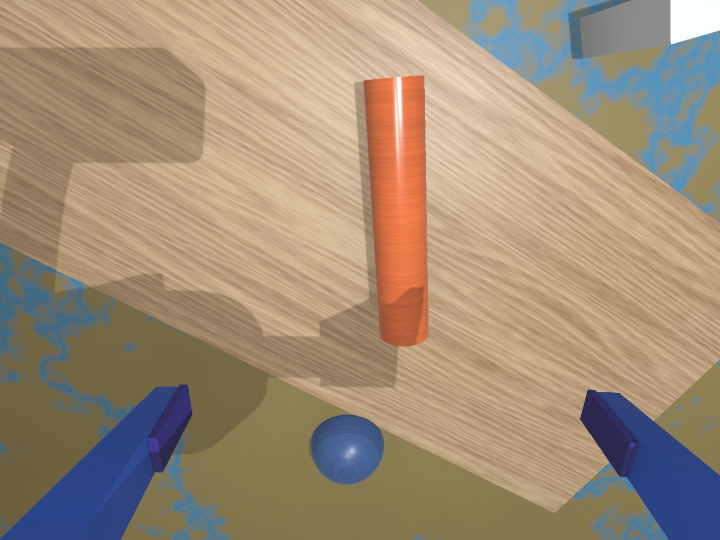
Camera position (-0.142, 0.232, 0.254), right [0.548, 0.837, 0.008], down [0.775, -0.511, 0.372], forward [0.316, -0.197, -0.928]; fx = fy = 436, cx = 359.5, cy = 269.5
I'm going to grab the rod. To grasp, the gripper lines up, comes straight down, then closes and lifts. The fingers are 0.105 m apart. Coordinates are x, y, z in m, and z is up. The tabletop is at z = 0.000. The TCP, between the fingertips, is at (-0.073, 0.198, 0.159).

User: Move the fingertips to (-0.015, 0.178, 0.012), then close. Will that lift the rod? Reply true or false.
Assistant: true

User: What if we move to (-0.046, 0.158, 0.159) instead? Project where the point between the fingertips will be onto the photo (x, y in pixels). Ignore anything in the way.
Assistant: (325, 521)

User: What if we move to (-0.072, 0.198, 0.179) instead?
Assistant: (398, 462)

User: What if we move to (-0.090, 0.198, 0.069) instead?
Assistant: (354, 243)

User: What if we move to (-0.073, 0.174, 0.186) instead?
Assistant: (307, 526)
